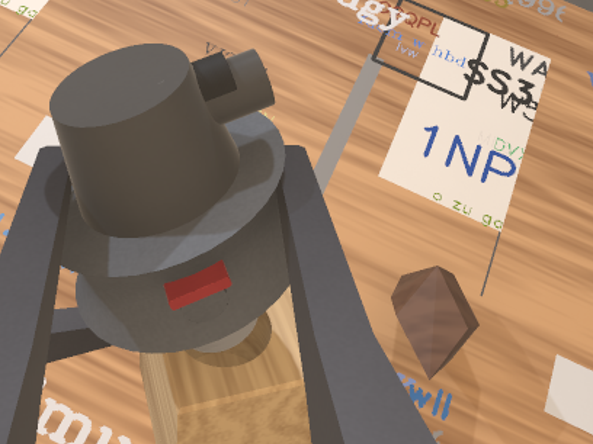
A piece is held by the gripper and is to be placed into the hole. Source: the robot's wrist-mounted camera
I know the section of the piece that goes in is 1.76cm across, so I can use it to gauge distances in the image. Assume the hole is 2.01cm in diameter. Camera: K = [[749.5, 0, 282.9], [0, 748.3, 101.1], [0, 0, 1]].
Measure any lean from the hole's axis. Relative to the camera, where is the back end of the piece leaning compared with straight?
Toward the camera
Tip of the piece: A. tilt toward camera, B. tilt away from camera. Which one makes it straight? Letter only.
A
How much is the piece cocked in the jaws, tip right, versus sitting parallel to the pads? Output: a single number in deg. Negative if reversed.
18
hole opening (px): (224, 327)
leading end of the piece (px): (219, 318)
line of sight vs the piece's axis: 43°
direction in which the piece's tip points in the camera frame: [0.23, 0.80, 0.55]
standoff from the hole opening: 2.7 mm
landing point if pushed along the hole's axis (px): (219, 327)
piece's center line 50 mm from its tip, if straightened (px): (231, 121)
